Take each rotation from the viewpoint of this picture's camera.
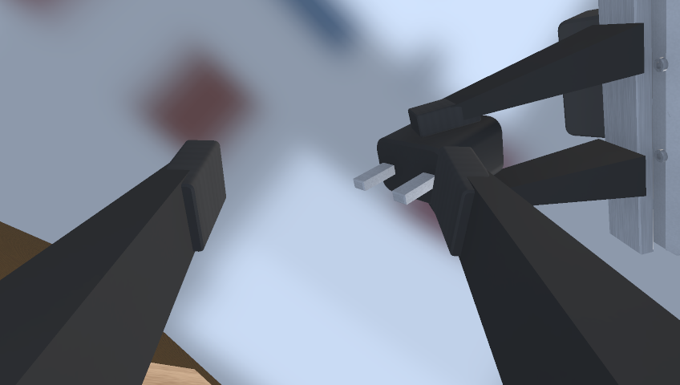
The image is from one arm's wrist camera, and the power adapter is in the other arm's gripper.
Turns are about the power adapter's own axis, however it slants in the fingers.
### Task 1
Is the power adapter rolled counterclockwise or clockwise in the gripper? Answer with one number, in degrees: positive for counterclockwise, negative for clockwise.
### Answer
-5
